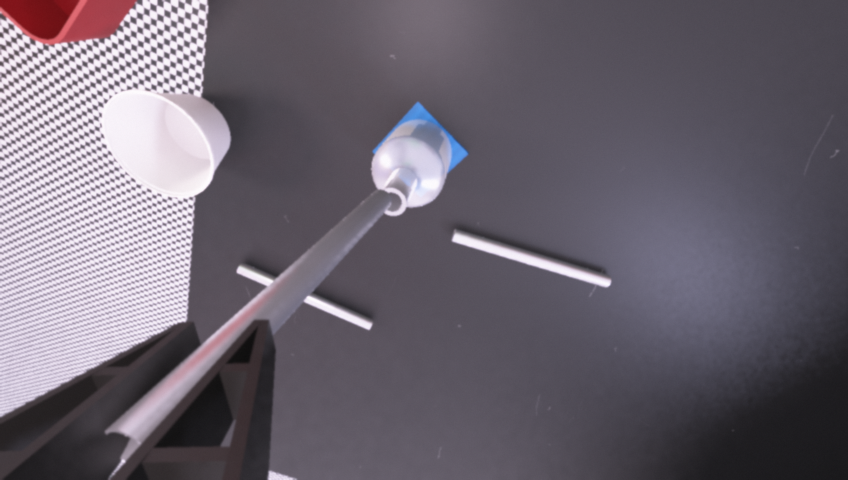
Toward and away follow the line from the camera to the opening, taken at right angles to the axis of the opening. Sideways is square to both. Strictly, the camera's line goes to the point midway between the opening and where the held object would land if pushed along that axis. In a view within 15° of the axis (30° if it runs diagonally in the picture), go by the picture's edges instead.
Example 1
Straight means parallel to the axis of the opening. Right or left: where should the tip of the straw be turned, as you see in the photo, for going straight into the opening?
left
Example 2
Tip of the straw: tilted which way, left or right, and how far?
6° to the right
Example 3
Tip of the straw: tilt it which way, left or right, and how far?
6° to the left
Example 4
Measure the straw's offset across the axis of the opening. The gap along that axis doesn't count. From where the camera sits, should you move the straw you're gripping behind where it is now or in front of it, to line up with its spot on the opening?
Behind
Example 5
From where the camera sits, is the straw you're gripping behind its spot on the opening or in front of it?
In front
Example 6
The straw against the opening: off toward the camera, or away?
toward the camera
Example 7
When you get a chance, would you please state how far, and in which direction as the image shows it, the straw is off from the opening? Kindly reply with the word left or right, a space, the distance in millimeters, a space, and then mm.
left 5.1 mm
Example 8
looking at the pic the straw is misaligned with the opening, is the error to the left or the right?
to the left
